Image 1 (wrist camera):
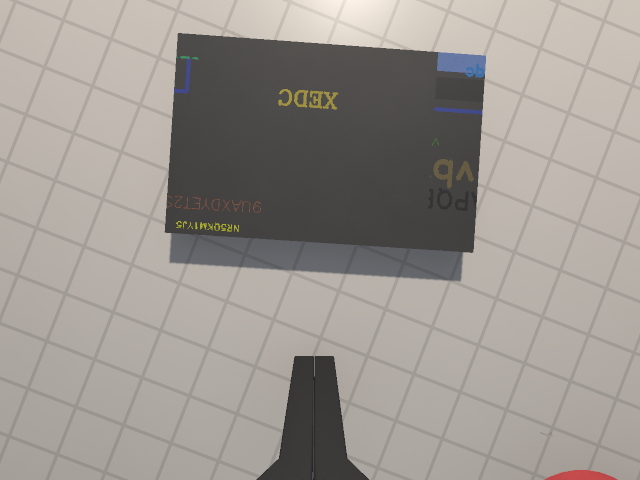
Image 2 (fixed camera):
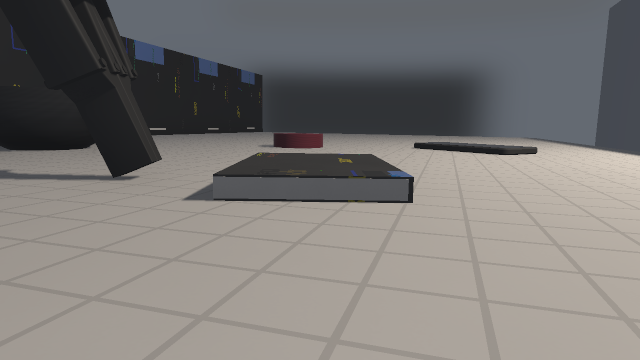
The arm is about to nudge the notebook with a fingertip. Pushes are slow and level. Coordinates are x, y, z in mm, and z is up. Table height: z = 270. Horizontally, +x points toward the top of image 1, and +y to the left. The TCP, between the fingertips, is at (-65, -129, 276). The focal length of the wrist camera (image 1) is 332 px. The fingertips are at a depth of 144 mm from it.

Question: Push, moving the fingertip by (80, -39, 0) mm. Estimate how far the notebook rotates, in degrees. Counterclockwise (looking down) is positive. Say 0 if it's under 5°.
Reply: 23

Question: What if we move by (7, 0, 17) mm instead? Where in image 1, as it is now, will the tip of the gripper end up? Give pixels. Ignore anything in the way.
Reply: (313, 378)
